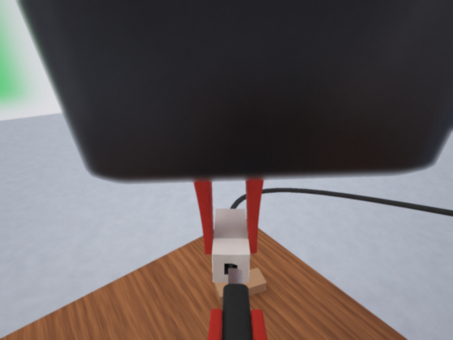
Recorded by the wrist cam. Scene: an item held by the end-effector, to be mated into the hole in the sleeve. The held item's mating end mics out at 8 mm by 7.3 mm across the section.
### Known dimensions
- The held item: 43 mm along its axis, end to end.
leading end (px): [235, 273]
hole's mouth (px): [230, 269]
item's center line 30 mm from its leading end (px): [236, 330]
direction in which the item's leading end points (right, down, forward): [0.02, -0.39, 0.92]
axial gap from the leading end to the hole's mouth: 7.9 mm
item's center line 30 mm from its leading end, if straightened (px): [236, 330]
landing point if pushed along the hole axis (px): [234, 262]

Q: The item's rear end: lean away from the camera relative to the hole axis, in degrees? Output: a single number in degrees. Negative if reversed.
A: 0

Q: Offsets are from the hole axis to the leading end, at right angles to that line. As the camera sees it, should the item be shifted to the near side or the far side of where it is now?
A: the far side

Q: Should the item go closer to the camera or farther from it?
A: Farther

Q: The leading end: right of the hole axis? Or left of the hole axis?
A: right

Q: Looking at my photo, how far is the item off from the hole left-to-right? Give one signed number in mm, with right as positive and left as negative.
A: +2.3 mm

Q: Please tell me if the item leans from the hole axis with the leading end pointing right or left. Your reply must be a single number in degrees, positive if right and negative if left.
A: 0

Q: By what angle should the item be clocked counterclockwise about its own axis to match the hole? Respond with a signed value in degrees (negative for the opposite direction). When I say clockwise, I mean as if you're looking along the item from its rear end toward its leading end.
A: 0
